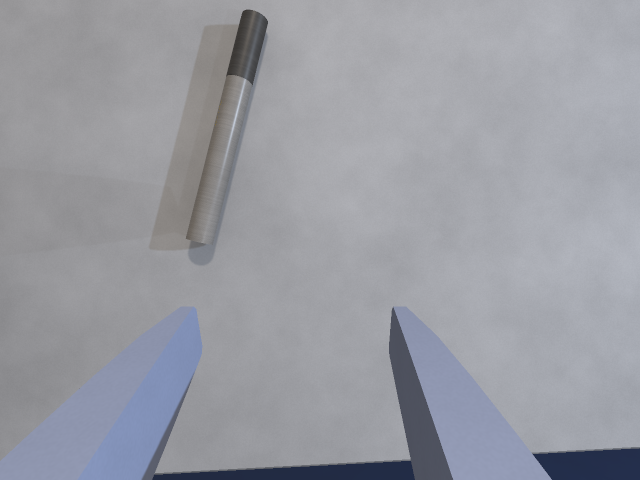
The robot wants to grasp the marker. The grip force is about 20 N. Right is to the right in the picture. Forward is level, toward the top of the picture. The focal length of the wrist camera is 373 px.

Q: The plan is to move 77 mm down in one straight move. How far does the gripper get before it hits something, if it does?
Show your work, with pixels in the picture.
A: Path of the gripper's tip: (294, 328) to (306, 297)
Height above the table: 111 mm to 34 mm
Nothing is in the way.
Answer: All the way

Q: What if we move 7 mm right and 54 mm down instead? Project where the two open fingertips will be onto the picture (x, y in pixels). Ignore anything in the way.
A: (253, 304) and (385, 304)

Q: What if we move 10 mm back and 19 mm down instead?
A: (216, 344) and (381, 344)

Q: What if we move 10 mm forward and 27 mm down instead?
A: (222, 287) and (378, 287)

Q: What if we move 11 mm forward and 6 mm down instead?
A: (205, 292) and (387, 292)

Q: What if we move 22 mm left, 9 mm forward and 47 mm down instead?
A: (186, 286) and (322, 286)

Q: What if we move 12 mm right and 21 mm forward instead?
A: (238, 263) and (429, 263)

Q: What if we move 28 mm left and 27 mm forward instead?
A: (113, 243) and (301, 242)
